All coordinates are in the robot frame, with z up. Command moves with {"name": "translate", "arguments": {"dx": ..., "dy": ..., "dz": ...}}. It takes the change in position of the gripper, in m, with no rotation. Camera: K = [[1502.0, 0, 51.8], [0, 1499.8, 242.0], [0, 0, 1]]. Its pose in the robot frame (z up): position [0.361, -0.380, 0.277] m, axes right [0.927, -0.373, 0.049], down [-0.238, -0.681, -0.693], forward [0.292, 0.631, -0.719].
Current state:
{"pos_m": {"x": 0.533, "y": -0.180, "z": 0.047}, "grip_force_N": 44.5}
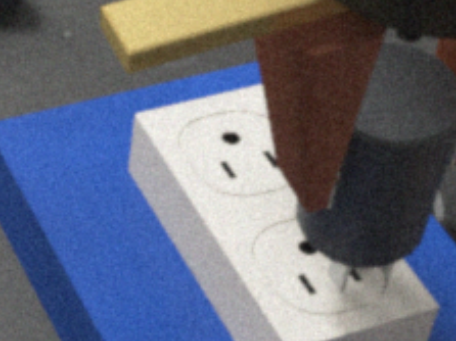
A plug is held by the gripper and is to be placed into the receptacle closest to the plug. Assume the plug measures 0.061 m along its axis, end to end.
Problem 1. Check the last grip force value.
44.5 N
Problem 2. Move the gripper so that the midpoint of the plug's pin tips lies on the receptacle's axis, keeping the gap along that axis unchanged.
{"name": "translate", "arguments": {"dx": -0.007, "dy": 0.002, "dz": 0.000}}
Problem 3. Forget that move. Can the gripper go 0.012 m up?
{"name": "translate", "arguments": {"dx": 0.000, "dy": 0.000, "dz": 0.012}}
